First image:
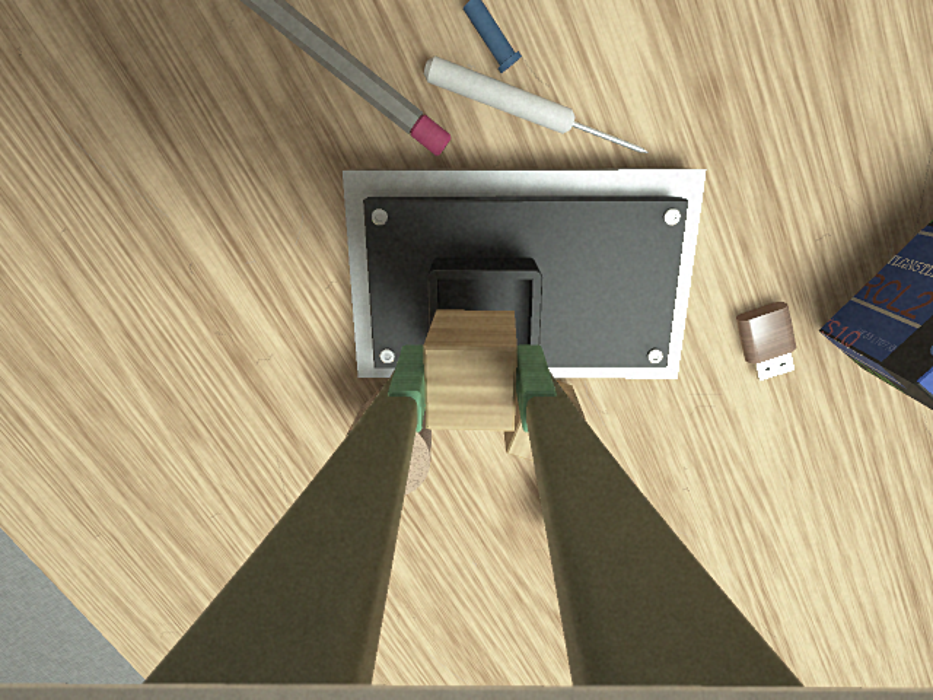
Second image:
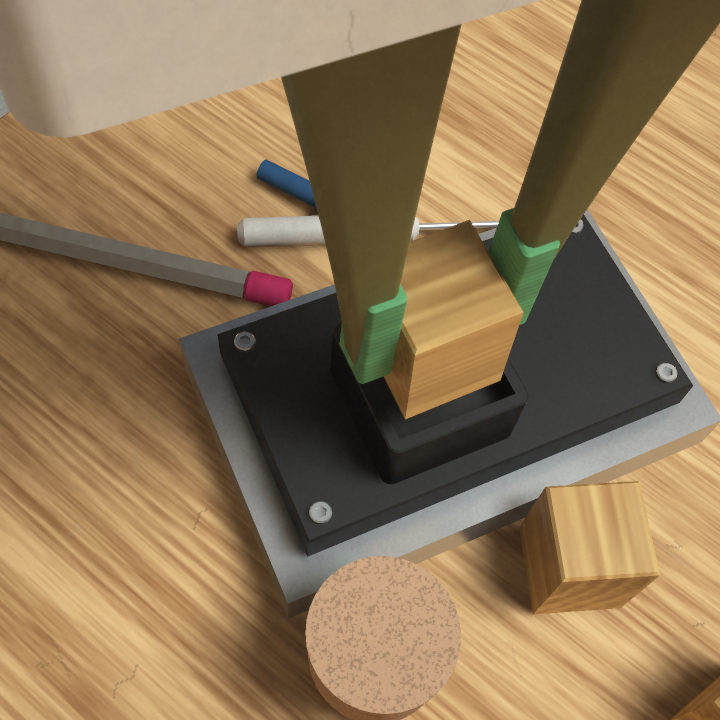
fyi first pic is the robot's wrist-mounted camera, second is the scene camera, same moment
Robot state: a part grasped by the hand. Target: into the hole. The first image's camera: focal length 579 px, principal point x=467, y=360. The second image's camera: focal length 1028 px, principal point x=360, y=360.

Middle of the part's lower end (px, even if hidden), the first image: x=475, y=346
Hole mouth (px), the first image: x=484, y=325
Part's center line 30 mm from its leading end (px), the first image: x=470, y=385
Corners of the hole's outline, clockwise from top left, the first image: x=437, y=279, x=533, y=279, x=529, y=368, x=439, y=368
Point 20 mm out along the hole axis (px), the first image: x=486, y=346
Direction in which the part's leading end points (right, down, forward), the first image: [0.06, -0.36, 0.93]
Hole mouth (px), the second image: x=430, y=362
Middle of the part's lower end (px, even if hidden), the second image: x=430, y=357
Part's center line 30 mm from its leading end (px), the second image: x=442, y=291
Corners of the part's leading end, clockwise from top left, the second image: x=365, y=334, x=452, y=301, x=495, y=380, x=406, y=416
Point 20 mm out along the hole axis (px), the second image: x=441, y=320
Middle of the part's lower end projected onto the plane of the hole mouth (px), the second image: x=424, y=378
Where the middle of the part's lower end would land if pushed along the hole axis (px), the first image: x=475, y=335
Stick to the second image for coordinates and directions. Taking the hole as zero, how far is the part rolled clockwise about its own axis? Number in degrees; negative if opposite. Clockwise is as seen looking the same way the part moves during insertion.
0
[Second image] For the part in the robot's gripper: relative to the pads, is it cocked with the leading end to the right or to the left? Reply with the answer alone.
Right
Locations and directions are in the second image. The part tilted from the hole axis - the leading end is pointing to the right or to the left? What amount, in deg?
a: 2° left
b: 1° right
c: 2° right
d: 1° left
c
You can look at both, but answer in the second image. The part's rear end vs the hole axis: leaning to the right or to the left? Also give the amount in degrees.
Left, 2°
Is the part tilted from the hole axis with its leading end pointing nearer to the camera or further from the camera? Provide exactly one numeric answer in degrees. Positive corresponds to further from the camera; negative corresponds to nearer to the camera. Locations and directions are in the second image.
2
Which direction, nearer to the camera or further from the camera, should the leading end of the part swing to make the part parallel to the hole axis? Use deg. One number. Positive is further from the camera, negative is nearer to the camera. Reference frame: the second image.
-2
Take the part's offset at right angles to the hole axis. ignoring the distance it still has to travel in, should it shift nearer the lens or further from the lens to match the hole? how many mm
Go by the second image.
further from the lens, 4.5 mm
